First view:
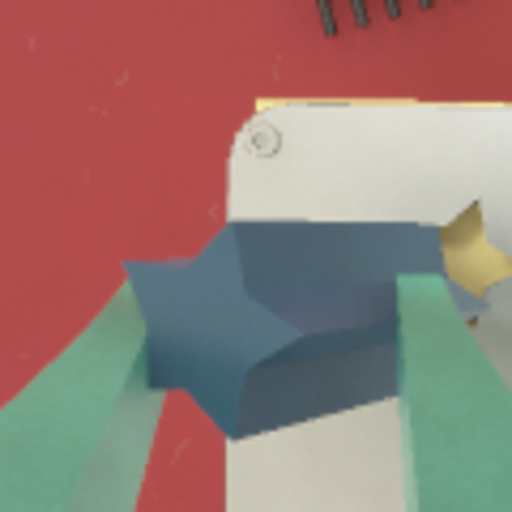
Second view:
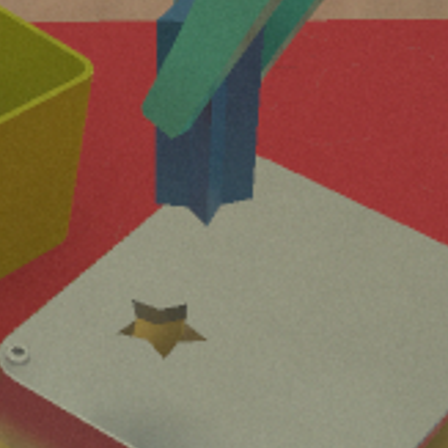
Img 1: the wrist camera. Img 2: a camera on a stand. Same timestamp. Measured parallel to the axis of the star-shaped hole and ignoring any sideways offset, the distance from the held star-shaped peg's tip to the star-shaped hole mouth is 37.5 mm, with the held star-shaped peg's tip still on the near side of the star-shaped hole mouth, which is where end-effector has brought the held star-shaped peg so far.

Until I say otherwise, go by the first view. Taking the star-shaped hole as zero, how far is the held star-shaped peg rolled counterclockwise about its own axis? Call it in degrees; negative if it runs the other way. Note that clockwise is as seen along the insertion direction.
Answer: +2
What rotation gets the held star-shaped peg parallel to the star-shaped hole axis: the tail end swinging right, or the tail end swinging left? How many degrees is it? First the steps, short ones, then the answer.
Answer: Tip at (411, 304)
30 mm back along its center line: (292, 318)
If it were straight, that would be at (361, 331)
The difference has a component of 71.1 px left
At about 10.44 px/mm, that's 71.1 / 10.44 = 6.8 mm
Its tail end leans asin(6.8 / 30) = 13° that way, so its tip points right
Final answer: right, 13°
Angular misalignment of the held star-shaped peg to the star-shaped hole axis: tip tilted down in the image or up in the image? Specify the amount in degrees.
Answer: down, 2°
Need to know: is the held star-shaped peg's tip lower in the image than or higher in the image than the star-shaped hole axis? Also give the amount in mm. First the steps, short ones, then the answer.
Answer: Tip at (411, 304), star-shaped hole at (454, 264)
Gap along the axis ≈ 37.5 mm
Pushed straight in, it lands at (453, 281)
Its miss has a component of 17.0 px down in the image
Scale that way ≈ 7.09 px/mm
Offset = 17.0 / 7.09 = 2.4 mm
Final answer: lower, 2.4 mm
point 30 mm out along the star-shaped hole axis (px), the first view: (423, 278)
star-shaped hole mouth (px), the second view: (161, 326)
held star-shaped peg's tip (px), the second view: (202, 189)
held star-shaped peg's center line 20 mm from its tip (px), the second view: (205, 115)
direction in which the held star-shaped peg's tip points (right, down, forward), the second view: [0.11, 0.61, 0.78]
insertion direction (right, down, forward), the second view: [-0.05, 0.73, 0.68]
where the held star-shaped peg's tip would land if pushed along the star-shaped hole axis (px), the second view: (170, 332)
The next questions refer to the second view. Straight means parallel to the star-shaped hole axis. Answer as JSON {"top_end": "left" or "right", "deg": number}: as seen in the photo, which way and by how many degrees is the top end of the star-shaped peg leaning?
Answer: {"top_end": "left", "deg": 7}
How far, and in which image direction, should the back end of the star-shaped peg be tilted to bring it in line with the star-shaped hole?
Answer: 7° to the right
